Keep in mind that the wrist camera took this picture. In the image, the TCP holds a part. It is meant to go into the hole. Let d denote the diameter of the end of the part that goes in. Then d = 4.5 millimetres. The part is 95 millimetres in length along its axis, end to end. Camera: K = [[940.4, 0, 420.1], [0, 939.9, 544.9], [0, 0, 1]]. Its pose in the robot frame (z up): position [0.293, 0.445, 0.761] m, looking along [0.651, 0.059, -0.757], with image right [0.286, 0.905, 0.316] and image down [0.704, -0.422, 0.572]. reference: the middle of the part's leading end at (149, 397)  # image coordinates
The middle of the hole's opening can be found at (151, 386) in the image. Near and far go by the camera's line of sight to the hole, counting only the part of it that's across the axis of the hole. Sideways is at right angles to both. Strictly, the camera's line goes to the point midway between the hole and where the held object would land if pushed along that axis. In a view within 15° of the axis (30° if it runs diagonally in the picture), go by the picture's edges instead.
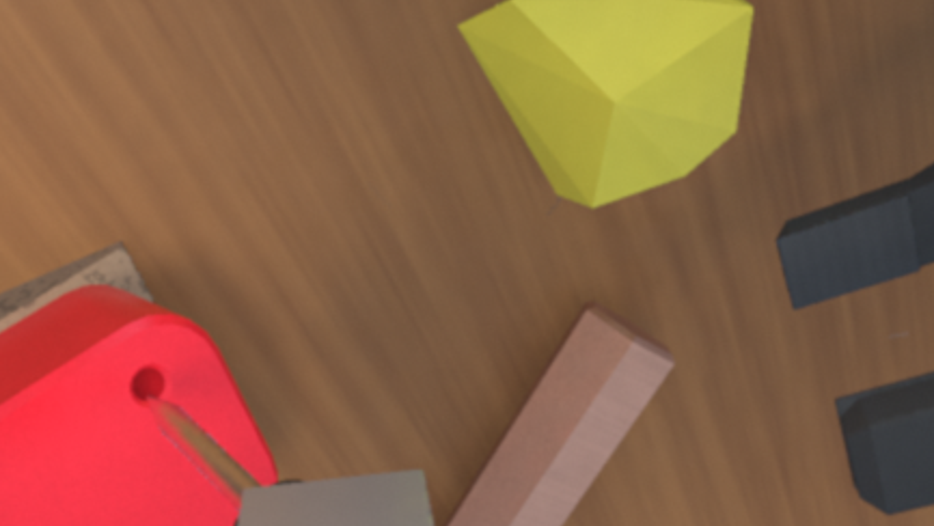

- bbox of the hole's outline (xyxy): [134, 368, 167, 403]
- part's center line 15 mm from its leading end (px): (196, 444)
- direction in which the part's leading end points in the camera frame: [-0.61, -0.53, 0.60]
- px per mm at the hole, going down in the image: 6.6
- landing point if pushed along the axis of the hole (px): (136, 389)

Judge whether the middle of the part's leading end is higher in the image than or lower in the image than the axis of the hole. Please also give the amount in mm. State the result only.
lower, 1.6 mm

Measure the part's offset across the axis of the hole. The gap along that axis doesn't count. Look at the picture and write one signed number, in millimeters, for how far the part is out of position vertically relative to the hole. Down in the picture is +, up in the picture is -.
+1.6 mm

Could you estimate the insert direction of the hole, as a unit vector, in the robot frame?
[0.00, -0.37, -0.93]

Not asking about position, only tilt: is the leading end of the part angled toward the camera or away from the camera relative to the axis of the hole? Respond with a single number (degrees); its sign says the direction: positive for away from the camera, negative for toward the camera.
-6

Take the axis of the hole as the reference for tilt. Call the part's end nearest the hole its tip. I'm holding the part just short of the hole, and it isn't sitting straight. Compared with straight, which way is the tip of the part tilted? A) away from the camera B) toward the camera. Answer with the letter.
B

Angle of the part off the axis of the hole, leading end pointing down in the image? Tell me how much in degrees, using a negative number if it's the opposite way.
-8

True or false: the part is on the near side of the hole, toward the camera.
True
